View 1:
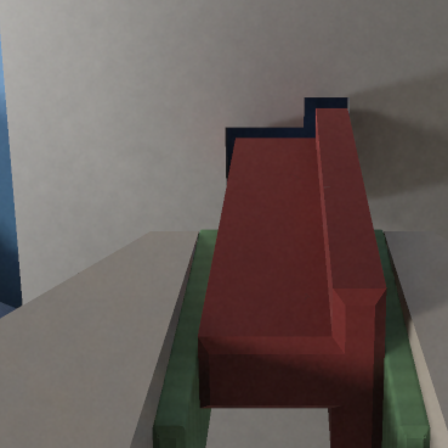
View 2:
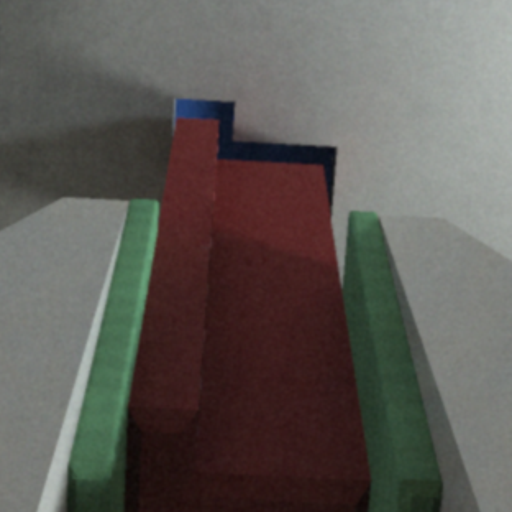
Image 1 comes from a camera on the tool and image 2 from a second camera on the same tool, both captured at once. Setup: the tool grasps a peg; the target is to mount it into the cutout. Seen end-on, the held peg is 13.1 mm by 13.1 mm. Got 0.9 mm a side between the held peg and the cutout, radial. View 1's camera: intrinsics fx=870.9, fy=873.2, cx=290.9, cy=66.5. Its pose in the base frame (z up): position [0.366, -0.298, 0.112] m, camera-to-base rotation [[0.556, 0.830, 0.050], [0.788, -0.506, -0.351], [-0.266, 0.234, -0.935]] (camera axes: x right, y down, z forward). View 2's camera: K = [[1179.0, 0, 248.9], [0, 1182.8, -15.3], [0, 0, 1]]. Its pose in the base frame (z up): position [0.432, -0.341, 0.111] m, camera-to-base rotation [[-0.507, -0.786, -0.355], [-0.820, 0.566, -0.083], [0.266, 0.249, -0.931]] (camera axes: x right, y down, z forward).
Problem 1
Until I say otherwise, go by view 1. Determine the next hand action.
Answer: It's lined up and straight, so slide it straight in.
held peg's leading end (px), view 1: (291, 158)
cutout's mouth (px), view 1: (287, 157)
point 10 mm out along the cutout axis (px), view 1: (286, 188)
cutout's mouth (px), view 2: (252, 180)
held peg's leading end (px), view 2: (247, 187)
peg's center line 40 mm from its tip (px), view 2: (245, 478)
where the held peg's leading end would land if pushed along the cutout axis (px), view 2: (247, 182)
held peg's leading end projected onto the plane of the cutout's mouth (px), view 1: (291, 155)
